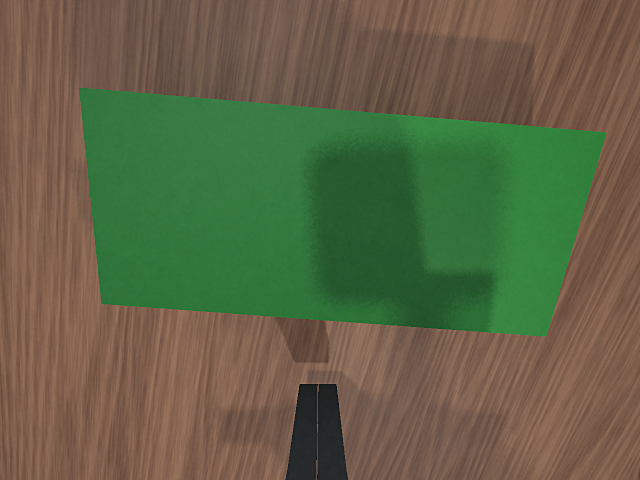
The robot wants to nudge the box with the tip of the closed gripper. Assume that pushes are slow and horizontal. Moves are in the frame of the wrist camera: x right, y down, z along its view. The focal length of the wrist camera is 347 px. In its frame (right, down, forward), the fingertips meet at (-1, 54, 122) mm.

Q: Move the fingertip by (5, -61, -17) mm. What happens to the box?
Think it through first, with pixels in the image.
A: The push goes from (317, 392) to (332, 217).
In the image, it goes mostly up.
The center of mass is at (333, 212).
The push's line passes through the center of mass.
Pushing up, through the center of mass, slides it with almost no turn.
Answer: It slides along with almost no turn.
